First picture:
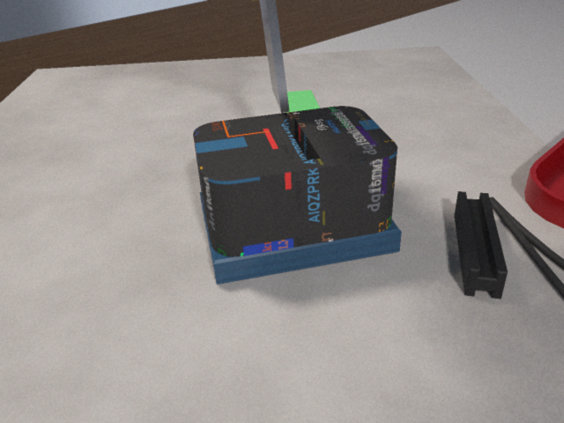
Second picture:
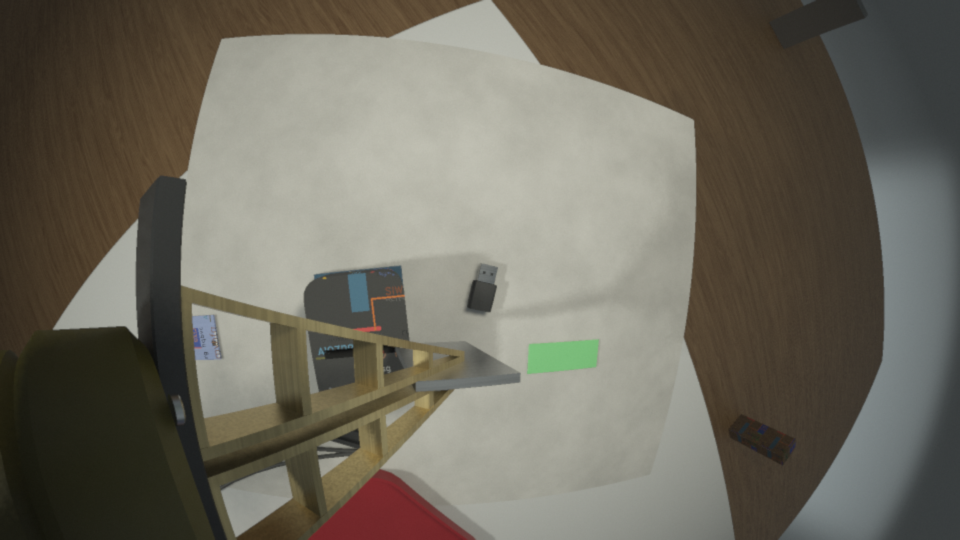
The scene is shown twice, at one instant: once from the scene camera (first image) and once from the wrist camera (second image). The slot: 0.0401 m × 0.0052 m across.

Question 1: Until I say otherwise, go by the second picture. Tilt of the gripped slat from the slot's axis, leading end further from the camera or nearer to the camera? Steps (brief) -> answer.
Leading end at [430, 345]
50 mm back along its center line: [453, 367]
If it were straight, that would be at [444, 377]
The difference has a component of 8.7 px nearer to the camera
At about 2.28 px/mm, that's 8.7 / 2.28 = 3.8 mm
Its rear end leans asin(3.8 / 50) = 4° that way, so its leading end points further from the camera
Answer: Further
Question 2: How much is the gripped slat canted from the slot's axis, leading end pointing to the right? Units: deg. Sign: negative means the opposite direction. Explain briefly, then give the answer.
Leading end at [430, 345]
50 mm back along its center line: [453, 367]
If it were straight, that would be at [444, 377]
The difference has a component of 10.1 px to the right
At about 2.42 px/mm, that's 10.1 / 2.42 = 4.2 mm
Its rear end leans asin(4.2 / 50) = 5° that way, so its leading end points to the left
Answer: -5
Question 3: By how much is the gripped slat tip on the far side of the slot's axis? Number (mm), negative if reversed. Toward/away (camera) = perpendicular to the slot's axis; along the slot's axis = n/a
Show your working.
The second picture: leading end at [430, 345], slot at [359, 351]
The first picture: leading end at [280, 100], slot at [300, 137]
Let g be the gap along the axis, d the offset away from the second picture's camera, and s the offset to the right in the second picture
s ≈ 38.8 mm
In the second picture it looks -14.4 mm out along the axis: 0.29 g + 0.9 d - 0.32 s = -14.4
In the first picture it looks 17.6 mm out along the axis: 0.91 g + 0.07 d + 0.41 s = 17.6
Solving: g = 2.1 mm, d = -2.9 mm
Answer: -2.9
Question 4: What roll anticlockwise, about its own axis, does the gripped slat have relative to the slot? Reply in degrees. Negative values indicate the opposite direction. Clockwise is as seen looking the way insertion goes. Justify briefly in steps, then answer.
Across its leading end, its midline runs from [395, 347] to [465, 344]
Matched to the slot, that would run from [395, 350] to [464, 340]
So it's rolled about 6° clockwise
Answer: -6
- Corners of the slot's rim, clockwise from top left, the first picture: [282, 119], [294, 118], [320, 158], [307, 160]
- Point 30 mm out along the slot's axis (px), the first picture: [298, 64]
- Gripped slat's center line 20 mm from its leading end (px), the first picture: [274, 56]
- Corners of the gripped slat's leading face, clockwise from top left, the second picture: [395, 343], [465, 340], [465, 347], [395, 350]
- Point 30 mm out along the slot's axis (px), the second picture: [354, 369]
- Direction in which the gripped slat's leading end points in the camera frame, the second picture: [-0.29, 0.00, 0.96]
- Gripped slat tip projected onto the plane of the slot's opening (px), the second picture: [430, 344]
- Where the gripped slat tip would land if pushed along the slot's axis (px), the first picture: [280, 103]
